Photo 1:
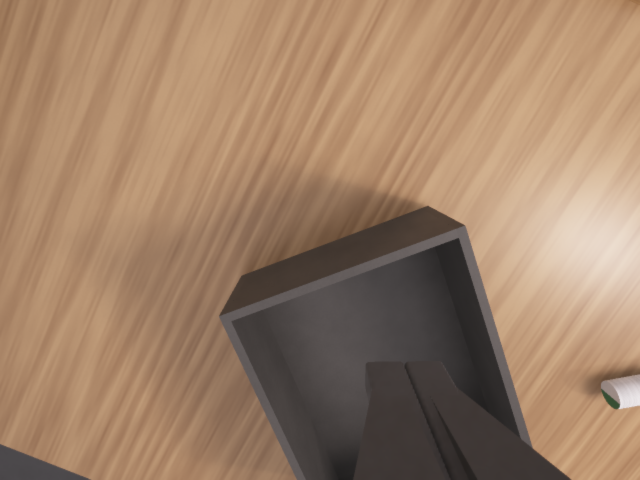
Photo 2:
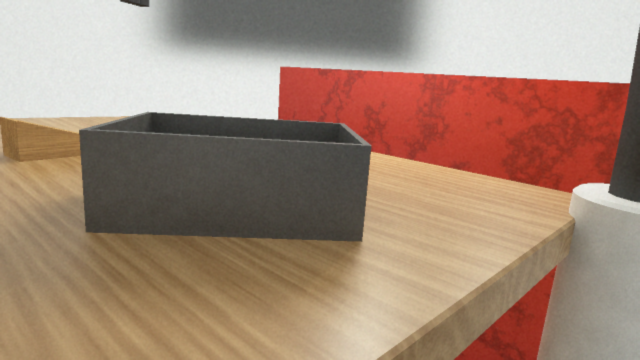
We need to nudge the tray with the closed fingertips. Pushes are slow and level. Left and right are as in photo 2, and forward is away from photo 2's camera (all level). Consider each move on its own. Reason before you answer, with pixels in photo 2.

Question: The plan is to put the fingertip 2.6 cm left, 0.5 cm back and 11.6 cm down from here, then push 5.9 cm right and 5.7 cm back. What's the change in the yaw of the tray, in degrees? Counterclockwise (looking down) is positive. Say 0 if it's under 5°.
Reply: Center of mass: (239, 178)
Path: (98, 185) to (155, 218)
Looking along the push, its line passes 6.5 cm right of the center of mass.
Pushing on the right turns it counterclockwise.
Answer: 29

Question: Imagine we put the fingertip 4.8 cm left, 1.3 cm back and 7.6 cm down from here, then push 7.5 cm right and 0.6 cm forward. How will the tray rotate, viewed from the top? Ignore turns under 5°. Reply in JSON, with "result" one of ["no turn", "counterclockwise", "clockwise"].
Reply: Center of mass: (239, 178)
Path: (52, 125) to (176, 132)
The line of the push goes through the center of mass.
That leaves almost no lever to turn it.
Answer: {"result": "no turn"}

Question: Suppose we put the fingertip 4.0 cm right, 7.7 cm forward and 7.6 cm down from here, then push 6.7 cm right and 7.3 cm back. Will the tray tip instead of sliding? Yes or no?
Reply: Center of mass: (239, 178)
Path: (224, 120) to (302, 137)
The push is 4.9 cm up, and the edge of the base is 6.4 cm past the center of mass.
Tipping takes table friction over about 1.3, and most tables have less.
Answer: No

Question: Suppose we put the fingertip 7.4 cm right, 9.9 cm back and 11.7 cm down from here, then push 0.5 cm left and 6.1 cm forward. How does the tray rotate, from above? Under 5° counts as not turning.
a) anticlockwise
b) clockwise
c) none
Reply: Center of mass: (239, 178)
Path: (216, 253) to (232, 212)
The line of the push goes through the center of mass.
That leaves almost no lever to turn it.
Answer: c
